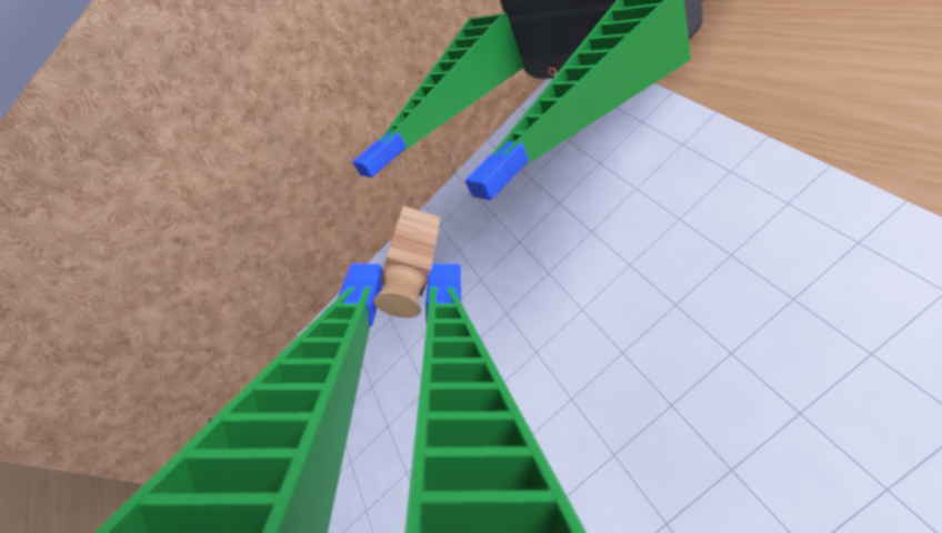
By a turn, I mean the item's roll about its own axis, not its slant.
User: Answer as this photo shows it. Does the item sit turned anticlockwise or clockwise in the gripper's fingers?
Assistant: Clockwise
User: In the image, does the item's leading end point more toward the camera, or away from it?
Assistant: Away
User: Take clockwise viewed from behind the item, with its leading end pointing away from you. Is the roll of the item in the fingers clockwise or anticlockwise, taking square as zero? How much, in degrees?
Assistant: 17 deg clockwise
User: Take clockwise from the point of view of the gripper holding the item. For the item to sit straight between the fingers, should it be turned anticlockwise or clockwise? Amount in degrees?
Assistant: 17 deg anticlockwise
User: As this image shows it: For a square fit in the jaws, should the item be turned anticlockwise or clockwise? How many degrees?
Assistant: 17 deg anticlockwise
